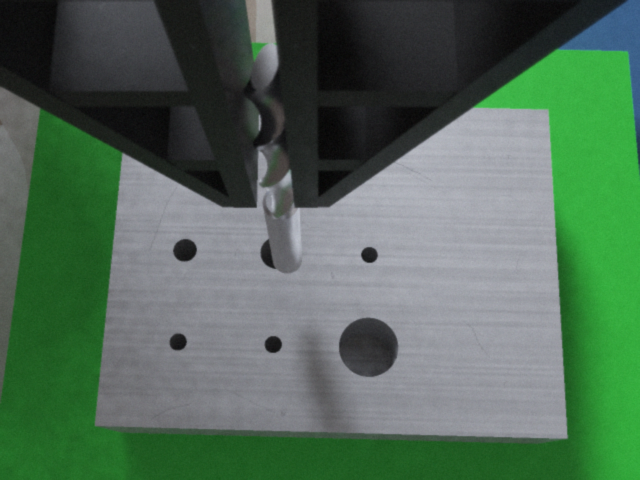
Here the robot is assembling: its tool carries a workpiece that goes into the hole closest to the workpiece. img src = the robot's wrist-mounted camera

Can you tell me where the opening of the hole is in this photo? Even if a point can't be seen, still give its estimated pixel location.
(277, 252)
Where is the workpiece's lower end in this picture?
(287, 260)
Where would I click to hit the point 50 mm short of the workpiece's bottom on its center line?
(273, 140)
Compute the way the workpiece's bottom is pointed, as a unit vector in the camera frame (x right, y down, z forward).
[-0.01, 0.29, 0.96]
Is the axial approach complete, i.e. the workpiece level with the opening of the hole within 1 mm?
No
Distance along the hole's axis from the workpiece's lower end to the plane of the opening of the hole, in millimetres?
9.2 mm
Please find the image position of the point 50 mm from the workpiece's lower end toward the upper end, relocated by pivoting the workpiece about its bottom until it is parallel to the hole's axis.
(270, 141)
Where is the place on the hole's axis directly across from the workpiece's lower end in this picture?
(274, 238)
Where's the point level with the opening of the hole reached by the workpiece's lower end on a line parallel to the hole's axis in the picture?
(289, 273)
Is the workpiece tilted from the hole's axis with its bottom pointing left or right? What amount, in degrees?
Left, 0.4°
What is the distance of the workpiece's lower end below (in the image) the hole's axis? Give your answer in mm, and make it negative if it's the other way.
+3.9
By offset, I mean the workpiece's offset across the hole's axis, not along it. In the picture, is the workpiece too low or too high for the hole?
It's too low in the picture.
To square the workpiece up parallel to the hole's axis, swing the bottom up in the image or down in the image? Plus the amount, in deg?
Up, 0.2°
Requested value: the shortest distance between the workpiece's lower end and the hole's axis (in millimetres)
4.5 mm
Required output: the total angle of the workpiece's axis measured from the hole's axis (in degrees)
0.5°
